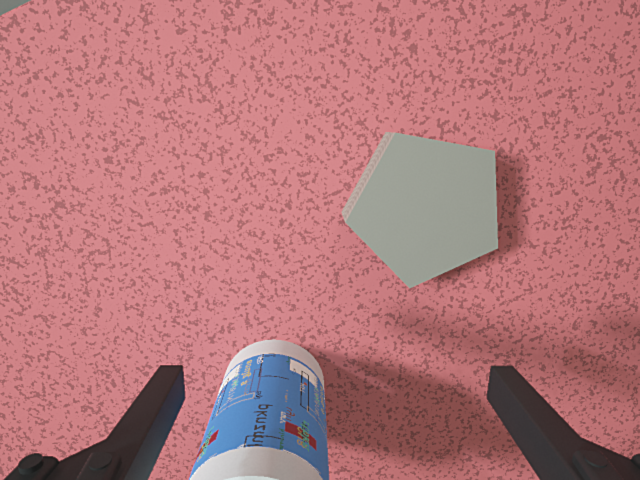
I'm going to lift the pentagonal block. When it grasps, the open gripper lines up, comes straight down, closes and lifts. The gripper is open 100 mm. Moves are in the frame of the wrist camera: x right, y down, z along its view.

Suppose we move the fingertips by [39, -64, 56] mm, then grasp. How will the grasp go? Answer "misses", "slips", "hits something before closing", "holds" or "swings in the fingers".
holds

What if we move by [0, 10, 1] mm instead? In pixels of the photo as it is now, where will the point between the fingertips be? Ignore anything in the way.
[337, 410]

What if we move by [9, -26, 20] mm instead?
[360, 296]
